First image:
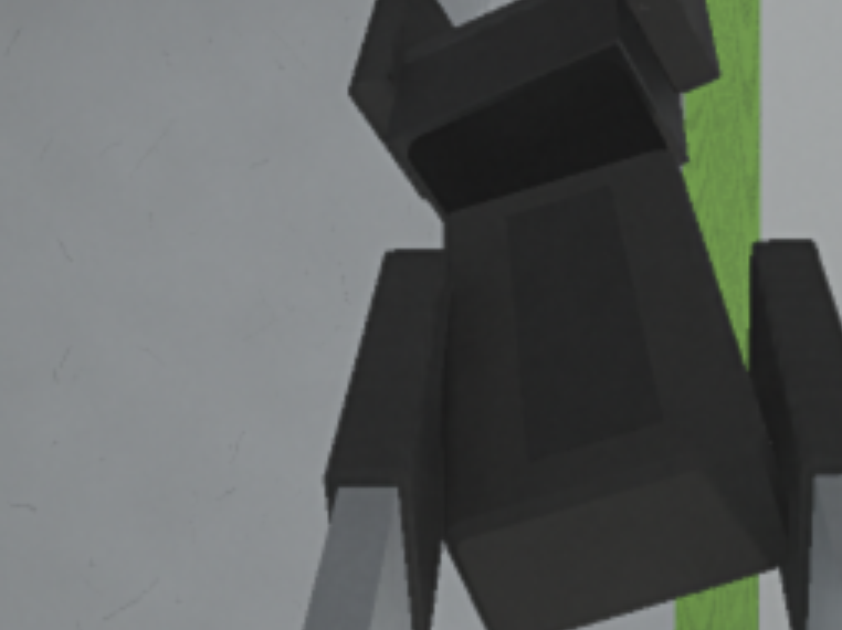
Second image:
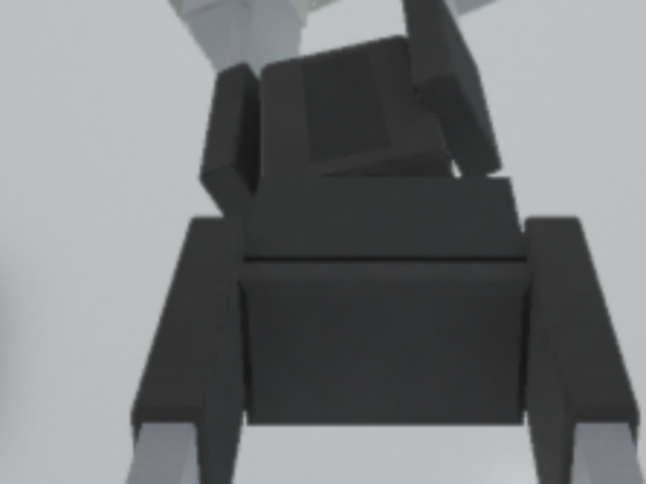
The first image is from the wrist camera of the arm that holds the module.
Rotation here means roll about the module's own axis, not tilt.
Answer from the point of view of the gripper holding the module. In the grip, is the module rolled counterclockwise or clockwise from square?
counterclockwise

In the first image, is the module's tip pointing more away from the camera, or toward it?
away

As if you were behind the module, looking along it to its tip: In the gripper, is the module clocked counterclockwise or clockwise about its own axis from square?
counterclockwise

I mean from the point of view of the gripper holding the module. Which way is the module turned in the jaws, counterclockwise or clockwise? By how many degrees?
14 degrees counterclockwise

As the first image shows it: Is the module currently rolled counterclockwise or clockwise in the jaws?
counterclockwise
